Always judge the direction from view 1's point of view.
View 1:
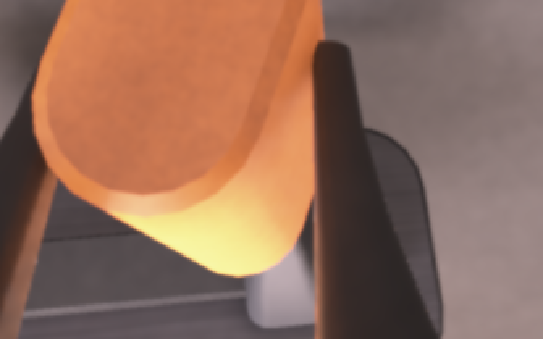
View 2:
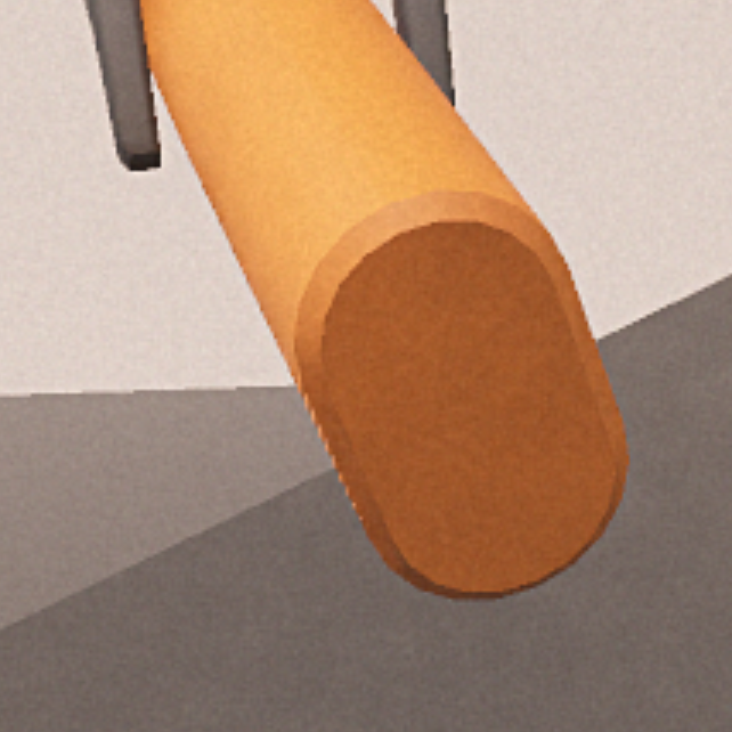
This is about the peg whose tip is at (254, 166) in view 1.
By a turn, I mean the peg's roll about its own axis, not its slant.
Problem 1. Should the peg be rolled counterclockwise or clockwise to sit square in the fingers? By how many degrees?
17° counterclockwise
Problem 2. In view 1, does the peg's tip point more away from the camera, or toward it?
away
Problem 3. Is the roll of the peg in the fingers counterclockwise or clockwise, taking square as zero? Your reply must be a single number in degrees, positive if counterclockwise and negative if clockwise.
-17
